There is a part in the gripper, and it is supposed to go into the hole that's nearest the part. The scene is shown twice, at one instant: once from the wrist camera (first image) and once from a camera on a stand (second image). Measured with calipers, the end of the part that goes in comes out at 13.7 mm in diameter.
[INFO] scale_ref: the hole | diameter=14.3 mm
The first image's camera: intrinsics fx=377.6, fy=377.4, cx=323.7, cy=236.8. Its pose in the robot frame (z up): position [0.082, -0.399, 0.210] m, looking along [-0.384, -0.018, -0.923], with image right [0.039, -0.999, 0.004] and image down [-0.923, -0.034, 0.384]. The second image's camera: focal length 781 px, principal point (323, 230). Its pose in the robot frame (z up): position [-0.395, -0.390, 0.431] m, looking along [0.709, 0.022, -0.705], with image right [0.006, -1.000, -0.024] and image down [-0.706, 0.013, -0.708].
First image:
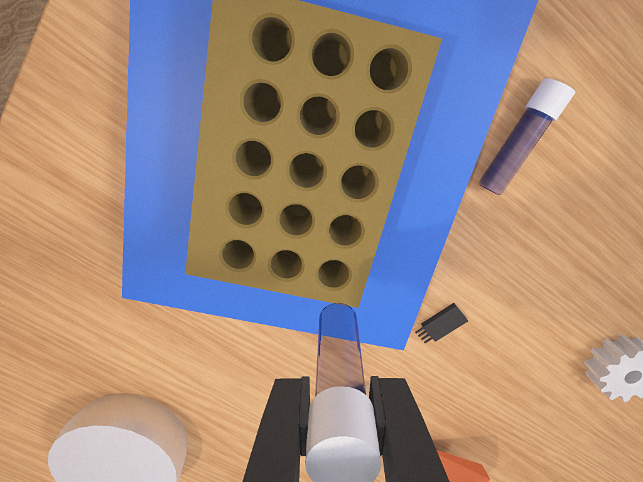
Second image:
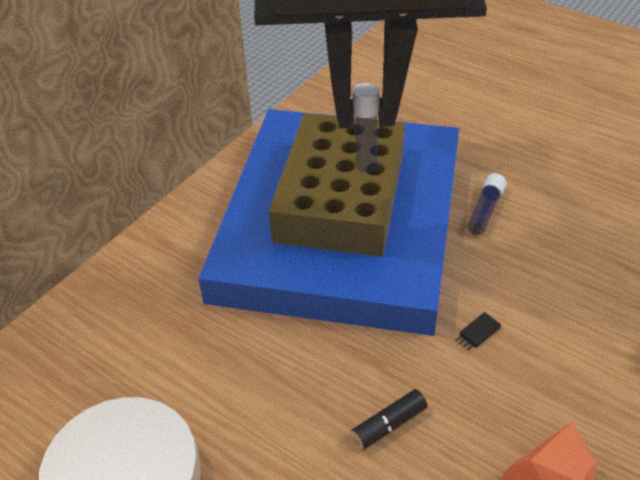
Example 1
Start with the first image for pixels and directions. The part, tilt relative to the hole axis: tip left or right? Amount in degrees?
right, 1 degree
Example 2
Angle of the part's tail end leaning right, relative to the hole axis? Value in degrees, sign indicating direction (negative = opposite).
-1
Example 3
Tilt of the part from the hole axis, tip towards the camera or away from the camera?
away
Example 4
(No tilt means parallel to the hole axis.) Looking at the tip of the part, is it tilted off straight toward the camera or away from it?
Away
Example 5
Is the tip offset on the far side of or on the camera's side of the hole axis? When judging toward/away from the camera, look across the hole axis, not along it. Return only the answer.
camera's side
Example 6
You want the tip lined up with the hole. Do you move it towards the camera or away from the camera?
away
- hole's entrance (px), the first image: (333, 275)
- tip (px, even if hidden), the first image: (337, 318)
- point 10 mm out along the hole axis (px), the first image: (334, 286)
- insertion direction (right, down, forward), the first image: [0.00, -0.38, 0.92]
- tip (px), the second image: (366, 167)
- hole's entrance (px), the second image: (365, 208)
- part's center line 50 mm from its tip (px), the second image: (366, 102)
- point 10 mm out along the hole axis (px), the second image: (365, 197)
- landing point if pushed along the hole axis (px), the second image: (365, 206)
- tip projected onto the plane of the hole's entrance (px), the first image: (334, 271)
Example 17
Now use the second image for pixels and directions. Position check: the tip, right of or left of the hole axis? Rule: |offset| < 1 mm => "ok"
ok
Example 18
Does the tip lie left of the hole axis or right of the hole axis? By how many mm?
right, 0.4 mm
